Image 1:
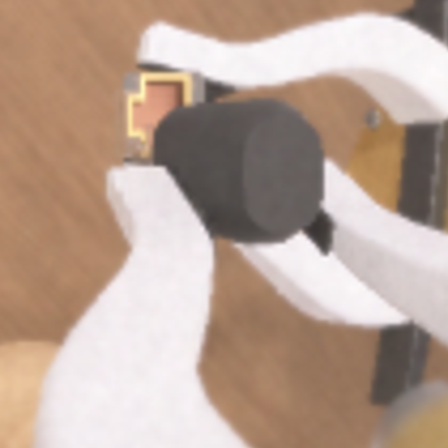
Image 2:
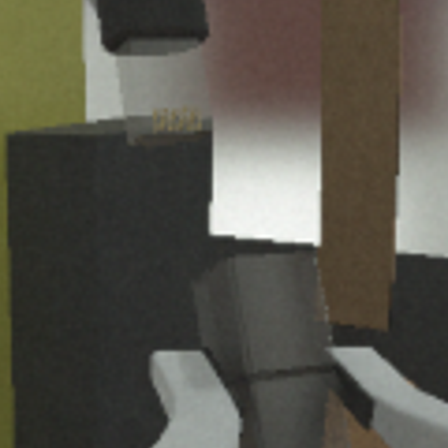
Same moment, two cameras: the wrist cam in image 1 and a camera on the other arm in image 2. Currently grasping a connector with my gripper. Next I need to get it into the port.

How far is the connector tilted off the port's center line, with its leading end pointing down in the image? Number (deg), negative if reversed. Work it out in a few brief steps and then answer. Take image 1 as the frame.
Leading end at [164, 161]
30 mm back along its center line: [234, 169]
If it were straight, that would be at [186, 162]
The difference has a component of 7.6 px down in the image
At about 8.25 px/mm, that's 7.6 / 8.25 = 0.9 mm
Its rear end leans asin(0.9 / 30) = 2° that way, so its leading end points up in the image
So: -2
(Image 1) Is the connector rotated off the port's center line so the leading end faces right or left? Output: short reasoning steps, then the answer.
Leading end at [164, 161]
30 mm back along its center line: [234, 169]
If it were straight, that would be at [186, 162]
The difference has a component of 48.4 px right
At about 8.07 px/mm, that's 48.4 / 8.07 = 6.0 mm
Its rear end leans asin(6.0 / 30) = 12° that way, so its leading end points left
So: left
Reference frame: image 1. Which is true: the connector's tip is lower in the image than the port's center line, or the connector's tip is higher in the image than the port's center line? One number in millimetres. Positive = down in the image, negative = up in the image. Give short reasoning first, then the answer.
Leading end at [164, 161], port at [165, 114]
Gap along the axis ≈ 21.6 mm
Pushed straight in, it lands at [153, 161]
Its miss has a component of 47.1 px down in the image
Scale that way ≈ 5.89 px/mm
Offset = 47.1 / 5.89 = 8.0 mm
So: 8.0
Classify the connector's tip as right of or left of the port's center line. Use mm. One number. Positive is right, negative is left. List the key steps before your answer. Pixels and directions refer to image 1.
Leading end at [164, 161], port at [165, 114]
Gap along the axis ≈ 21.6 mm
Pushed straight in, it lands at [153, 161]
Its miss has a component of 13.1 px left
Scale that way ≈ 5.82 px/mm
Offset = 13.1 / 5.82 = 2.3 mm
So: -2.3
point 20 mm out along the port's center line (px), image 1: [177, 108]
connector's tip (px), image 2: [170, 138]
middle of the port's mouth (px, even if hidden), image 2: [252, 268]
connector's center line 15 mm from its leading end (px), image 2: [156, 44]
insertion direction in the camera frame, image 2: [0.11, 0.95, -0.28]
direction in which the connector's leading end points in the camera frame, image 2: [0.11, 0.99, -0.08]
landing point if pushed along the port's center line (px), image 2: [196, 276]
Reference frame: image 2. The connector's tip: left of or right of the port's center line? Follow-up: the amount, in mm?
8.2 mm left
